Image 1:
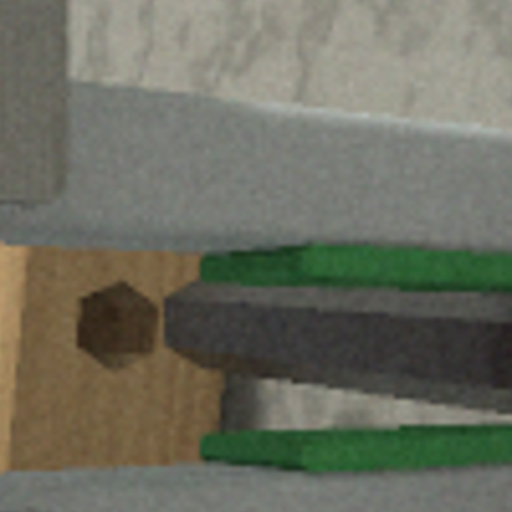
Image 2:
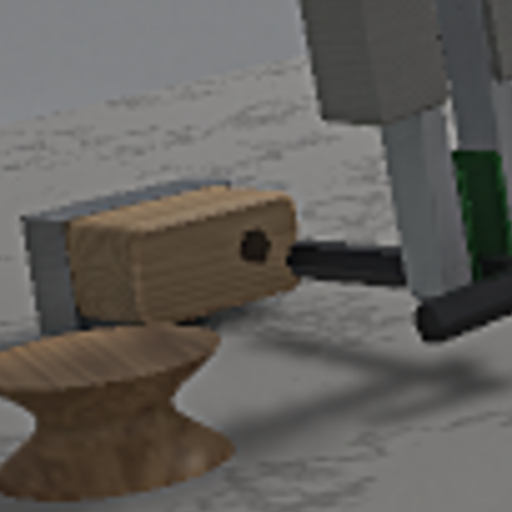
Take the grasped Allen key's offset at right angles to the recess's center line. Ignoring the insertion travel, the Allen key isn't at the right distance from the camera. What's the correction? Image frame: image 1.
Bring it closer to the camera.

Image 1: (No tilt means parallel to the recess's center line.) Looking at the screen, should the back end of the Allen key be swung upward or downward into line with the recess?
upward

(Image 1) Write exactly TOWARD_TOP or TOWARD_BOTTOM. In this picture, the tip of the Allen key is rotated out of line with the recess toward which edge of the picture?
TOWARD_TOP

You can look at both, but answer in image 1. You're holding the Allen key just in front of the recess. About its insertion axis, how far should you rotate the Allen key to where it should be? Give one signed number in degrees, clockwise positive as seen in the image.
+5°

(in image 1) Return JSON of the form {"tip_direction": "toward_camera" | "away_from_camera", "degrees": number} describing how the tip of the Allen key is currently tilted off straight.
{"tip_direction": "away_from_camera", "degrees": 2}
